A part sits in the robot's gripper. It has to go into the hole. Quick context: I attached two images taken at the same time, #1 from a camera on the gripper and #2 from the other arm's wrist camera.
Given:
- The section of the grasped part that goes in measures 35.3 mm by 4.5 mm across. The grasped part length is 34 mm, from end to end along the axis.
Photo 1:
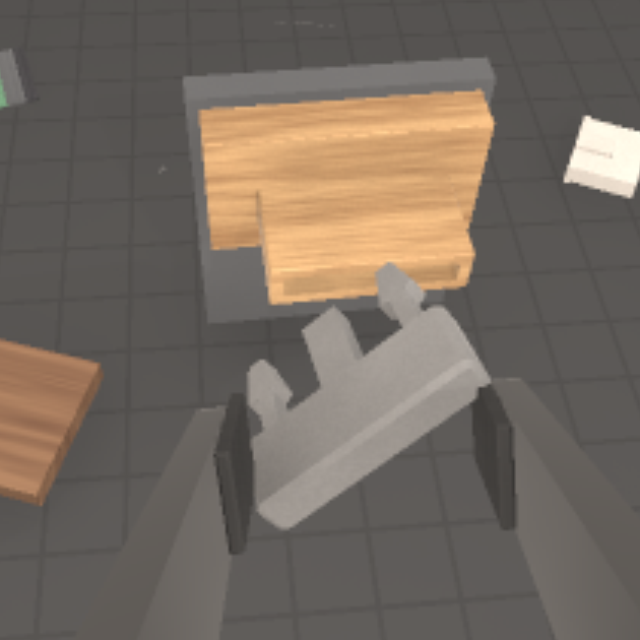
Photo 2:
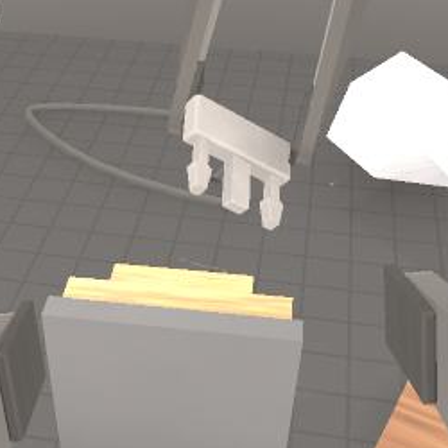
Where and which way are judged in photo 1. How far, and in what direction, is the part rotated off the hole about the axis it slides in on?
36 degrees counterclockwise
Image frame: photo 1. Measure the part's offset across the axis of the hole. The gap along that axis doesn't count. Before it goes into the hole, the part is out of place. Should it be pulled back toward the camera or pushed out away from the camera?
Pushed out
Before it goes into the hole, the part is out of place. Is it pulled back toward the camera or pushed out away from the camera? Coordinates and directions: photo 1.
Pulled back
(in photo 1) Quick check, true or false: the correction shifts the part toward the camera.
False
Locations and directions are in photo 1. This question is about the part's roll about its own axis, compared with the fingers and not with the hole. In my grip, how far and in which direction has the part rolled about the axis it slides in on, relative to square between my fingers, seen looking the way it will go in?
31° counterclockwise
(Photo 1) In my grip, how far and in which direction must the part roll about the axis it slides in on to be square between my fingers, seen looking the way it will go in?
31° clockwise
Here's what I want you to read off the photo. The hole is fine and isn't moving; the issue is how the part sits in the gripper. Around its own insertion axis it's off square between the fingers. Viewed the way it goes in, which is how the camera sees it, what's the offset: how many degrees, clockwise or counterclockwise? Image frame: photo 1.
31 degrees counterclockwise
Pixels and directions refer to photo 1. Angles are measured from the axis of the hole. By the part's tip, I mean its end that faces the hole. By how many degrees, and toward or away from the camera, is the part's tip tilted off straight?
18 degrees, away from the camera.
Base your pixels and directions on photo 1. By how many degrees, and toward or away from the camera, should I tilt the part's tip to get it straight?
18 degrees, toward the camera.
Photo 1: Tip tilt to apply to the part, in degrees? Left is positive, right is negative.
-7°
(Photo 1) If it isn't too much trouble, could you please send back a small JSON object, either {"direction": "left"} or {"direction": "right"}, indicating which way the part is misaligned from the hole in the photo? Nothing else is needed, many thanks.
{"direction": "left"}
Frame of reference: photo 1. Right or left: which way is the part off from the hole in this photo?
It's off to the left.
